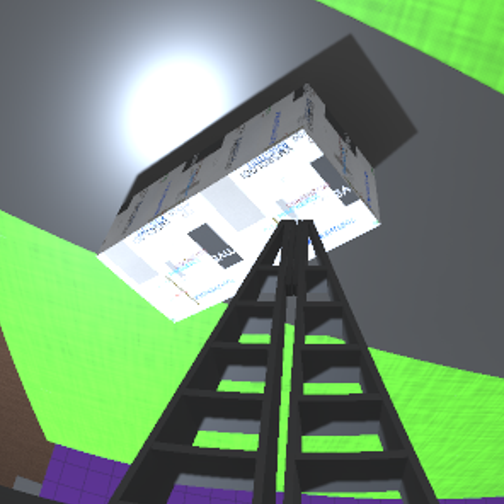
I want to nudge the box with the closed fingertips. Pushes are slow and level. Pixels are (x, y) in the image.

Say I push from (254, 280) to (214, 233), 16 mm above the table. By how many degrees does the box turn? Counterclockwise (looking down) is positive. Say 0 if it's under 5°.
-21
